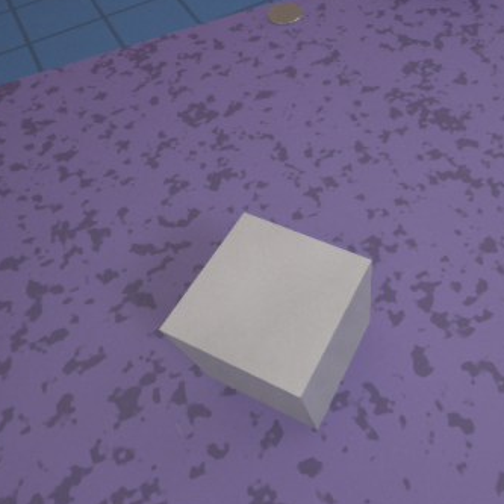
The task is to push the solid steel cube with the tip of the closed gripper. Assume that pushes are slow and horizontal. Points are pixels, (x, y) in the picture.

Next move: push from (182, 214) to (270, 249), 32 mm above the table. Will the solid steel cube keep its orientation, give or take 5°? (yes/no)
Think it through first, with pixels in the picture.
In the picture, it goes mostly right.
The center of mass is at (282, 324). Projected to the push's height, it's at (278, 316).
The push's line passes above the center of mass.
Pushing right, above the center of mass, turns it clockwise.
Answer: no
